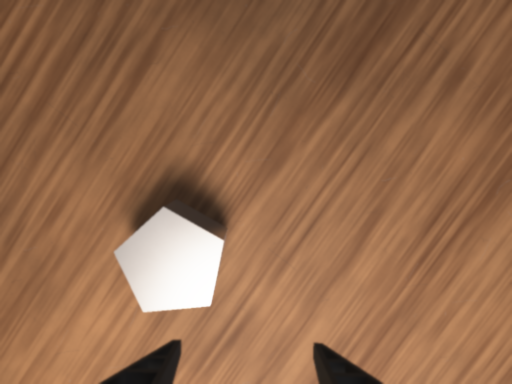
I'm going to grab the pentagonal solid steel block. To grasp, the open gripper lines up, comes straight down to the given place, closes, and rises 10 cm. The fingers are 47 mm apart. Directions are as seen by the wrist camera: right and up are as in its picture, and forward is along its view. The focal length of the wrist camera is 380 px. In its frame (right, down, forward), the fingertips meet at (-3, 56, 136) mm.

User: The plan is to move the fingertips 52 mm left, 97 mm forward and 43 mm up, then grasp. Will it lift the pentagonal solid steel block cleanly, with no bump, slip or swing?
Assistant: No.

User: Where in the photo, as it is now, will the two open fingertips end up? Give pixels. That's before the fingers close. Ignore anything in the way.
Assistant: (127, 212) and (204, 214)

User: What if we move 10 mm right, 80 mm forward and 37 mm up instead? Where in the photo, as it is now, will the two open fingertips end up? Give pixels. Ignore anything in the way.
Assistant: (226, 223) and (308, 225)

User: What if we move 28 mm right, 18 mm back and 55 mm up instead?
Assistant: (260, 192) and (411, 196)

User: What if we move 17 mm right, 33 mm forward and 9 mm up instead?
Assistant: (235, 296) and (341, 299)

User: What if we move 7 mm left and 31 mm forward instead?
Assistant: (179, 318) and (286, 320)

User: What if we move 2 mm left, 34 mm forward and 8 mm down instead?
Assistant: (192, 334) and (298, 336)
